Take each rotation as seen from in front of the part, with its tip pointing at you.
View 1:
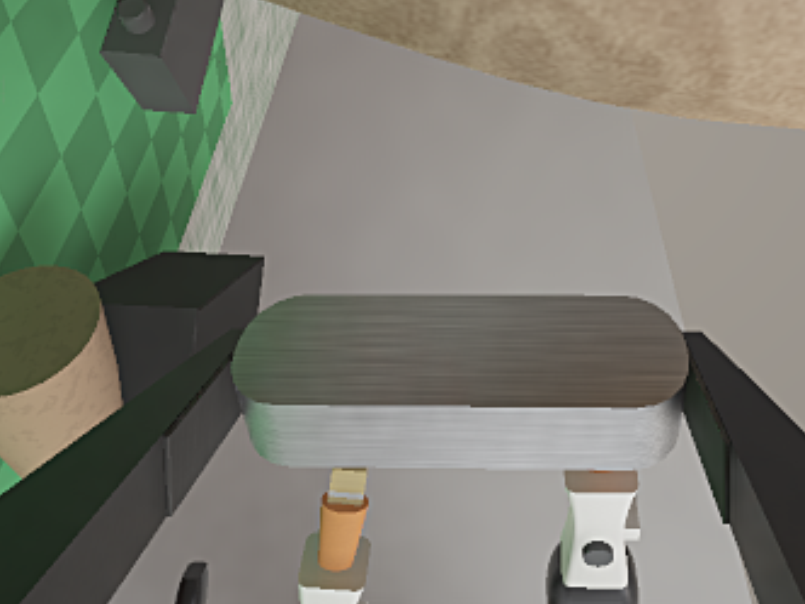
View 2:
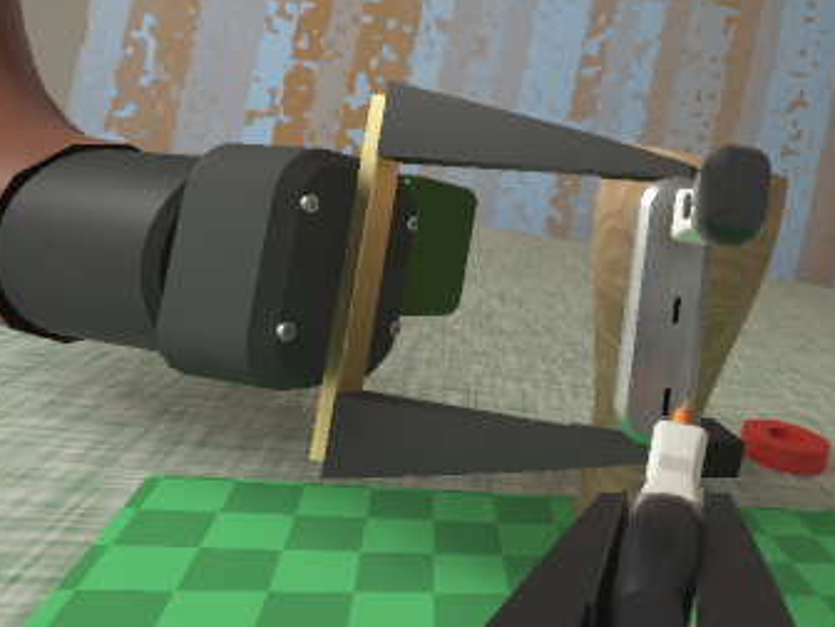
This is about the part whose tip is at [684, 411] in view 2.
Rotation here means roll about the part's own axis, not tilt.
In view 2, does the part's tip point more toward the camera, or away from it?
Away
